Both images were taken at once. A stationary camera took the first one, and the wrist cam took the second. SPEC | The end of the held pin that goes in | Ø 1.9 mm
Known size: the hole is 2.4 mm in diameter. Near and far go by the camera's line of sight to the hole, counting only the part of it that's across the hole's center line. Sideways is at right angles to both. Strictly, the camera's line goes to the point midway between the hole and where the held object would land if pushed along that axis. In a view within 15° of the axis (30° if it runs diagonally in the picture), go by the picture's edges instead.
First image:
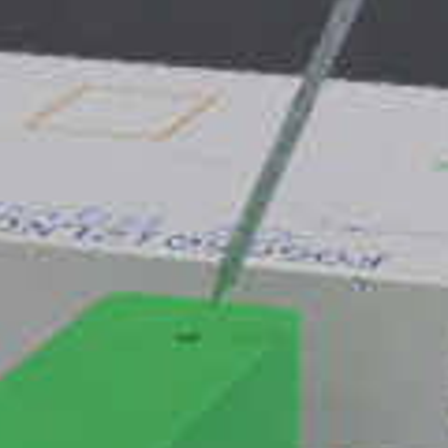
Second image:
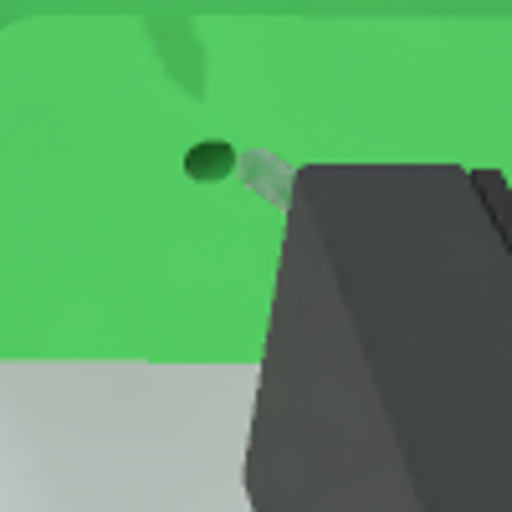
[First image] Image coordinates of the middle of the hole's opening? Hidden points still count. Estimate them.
(186, 337)
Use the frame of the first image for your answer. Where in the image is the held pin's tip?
(212, 305)
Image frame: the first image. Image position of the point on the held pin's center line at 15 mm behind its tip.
(277, 160)
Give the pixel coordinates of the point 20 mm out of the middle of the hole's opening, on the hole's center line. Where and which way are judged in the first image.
(189, 120)
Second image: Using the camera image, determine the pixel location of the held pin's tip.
(240, 157)
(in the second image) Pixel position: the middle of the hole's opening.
(210, 161)
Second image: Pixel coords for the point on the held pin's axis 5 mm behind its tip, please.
(272, 177)
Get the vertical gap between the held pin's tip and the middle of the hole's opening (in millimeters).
3.3 mm
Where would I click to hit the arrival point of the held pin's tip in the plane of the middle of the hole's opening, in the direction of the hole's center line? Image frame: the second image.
(222, 117)
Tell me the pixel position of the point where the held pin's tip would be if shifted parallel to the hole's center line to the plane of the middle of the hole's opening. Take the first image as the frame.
(212, 341)
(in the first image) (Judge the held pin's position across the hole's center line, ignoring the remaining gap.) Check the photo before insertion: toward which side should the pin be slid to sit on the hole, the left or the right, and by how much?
The left, 2.2 mm
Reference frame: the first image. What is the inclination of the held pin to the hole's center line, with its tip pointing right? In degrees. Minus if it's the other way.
-22
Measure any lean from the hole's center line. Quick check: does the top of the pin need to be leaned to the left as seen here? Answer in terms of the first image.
Yes.
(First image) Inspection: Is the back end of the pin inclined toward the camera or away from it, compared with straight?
The back end is inclined 7° toward the camera.
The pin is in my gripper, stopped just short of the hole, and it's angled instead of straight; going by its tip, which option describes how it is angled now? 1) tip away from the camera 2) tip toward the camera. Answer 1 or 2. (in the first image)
1
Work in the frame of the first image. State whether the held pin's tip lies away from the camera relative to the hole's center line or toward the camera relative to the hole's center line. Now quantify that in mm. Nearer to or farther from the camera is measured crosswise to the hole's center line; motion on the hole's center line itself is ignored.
toward, 1.0 mm
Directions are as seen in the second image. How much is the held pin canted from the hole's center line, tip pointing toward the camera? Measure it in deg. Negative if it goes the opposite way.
-21
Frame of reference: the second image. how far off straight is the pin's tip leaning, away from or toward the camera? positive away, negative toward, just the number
+21°
